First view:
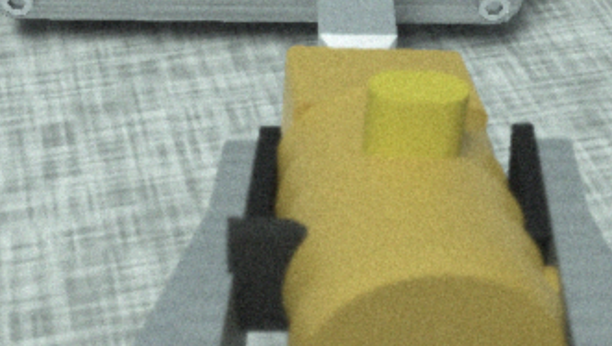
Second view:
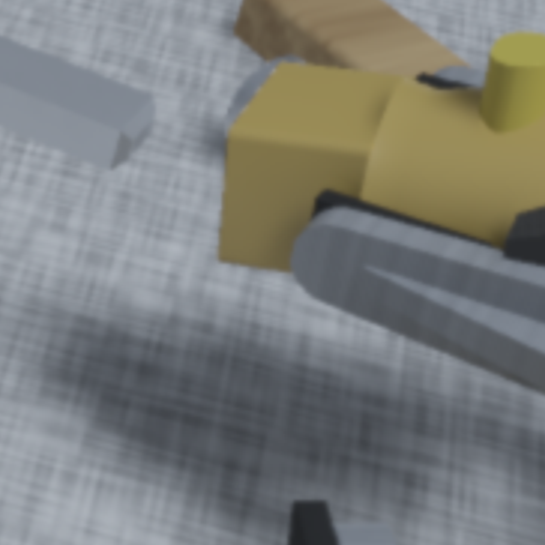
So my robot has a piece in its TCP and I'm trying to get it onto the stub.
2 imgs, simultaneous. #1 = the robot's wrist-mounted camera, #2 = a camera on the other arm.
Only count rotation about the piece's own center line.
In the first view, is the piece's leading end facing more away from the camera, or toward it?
away
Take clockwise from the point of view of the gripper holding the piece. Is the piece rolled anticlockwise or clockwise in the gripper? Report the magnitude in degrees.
6 degrees clockwise
